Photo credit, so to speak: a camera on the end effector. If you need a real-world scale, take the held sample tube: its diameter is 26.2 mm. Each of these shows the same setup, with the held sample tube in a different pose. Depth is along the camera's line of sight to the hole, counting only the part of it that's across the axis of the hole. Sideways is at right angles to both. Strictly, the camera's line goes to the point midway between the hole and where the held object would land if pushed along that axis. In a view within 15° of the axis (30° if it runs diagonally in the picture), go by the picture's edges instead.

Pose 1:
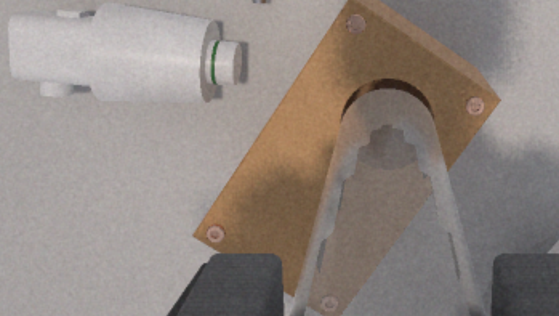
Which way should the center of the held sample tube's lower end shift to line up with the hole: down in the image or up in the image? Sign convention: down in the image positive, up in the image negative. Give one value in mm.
0.0
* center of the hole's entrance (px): (387, 124)

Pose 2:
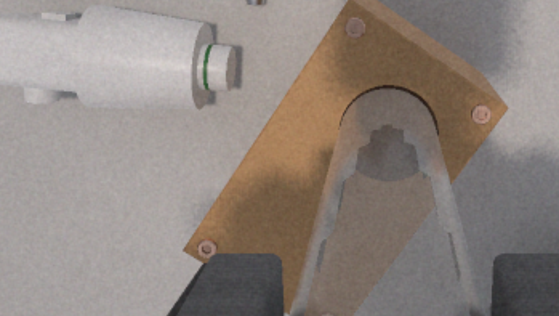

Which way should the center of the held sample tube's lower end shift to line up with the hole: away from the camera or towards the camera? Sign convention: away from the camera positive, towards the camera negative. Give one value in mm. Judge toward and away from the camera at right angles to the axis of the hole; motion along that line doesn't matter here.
-0.2
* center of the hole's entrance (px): (388, 134)

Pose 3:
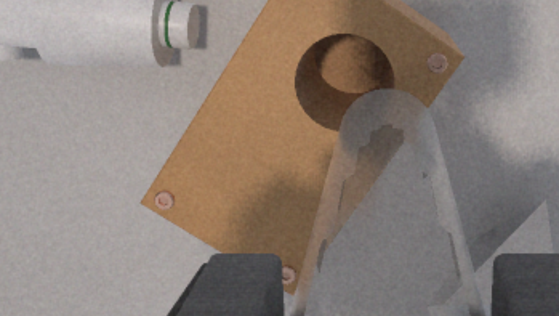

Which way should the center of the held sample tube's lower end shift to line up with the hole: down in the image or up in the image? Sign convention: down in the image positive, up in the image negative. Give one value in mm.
-13.6
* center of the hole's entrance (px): (344, 83)

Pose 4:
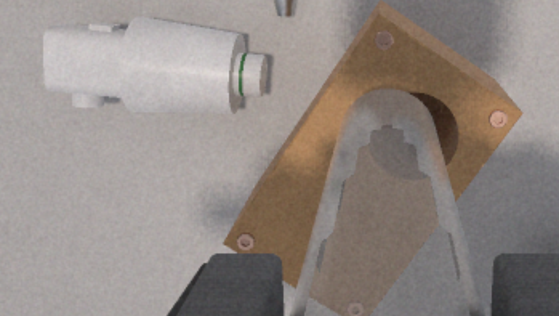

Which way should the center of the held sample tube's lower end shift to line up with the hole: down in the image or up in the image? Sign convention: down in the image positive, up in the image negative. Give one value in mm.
5.1
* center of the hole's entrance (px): (413, 136)

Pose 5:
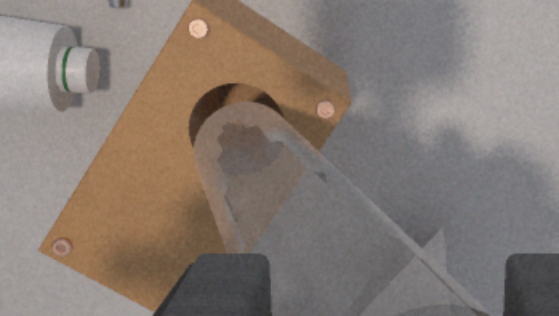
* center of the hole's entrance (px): (237, 130)

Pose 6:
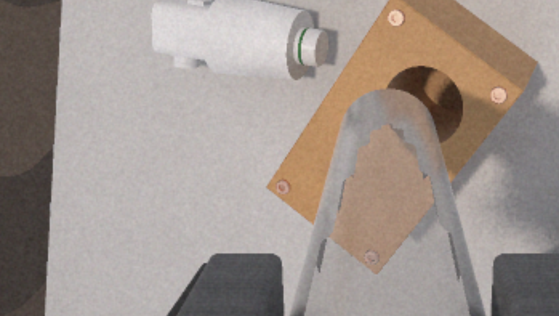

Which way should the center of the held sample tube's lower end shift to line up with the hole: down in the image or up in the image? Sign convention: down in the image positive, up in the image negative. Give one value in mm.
1.9
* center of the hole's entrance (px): (422, 106)

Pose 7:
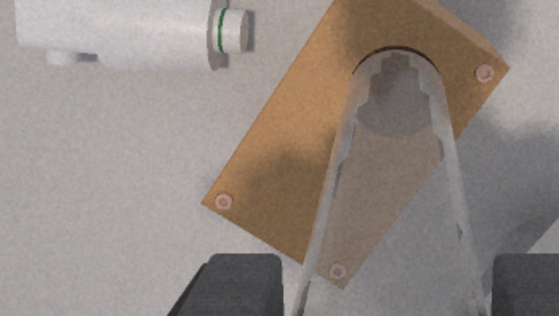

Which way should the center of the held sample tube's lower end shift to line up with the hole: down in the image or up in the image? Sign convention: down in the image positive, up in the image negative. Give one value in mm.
2.0
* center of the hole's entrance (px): (396, 92)

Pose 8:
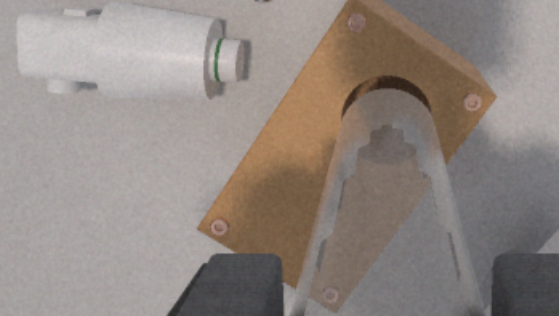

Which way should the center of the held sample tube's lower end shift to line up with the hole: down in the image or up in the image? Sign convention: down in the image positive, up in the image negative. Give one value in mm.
0.2
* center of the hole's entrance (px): (386, 120)
